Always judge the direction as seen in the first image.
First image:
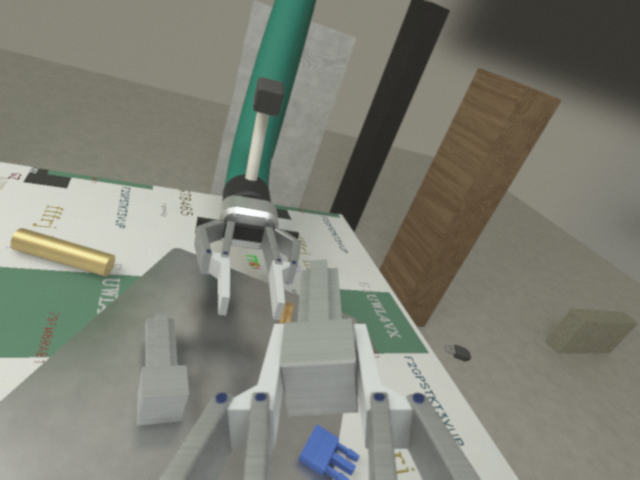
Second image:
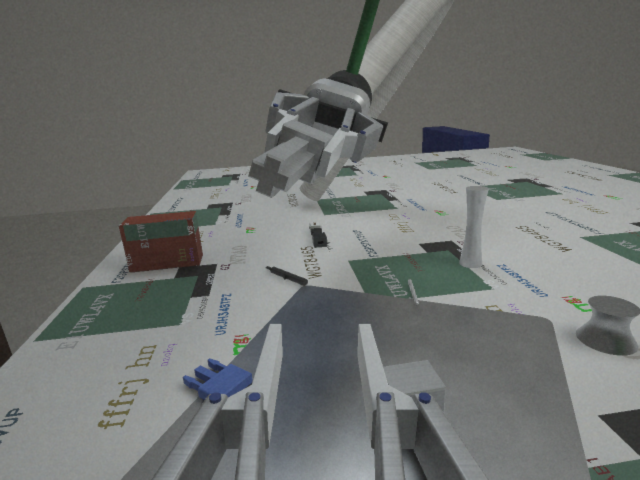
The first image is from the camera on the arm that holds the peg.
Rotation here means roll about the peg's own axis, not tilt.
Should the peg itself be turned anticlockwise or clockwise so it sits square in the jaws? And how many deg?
clockwise, 5°
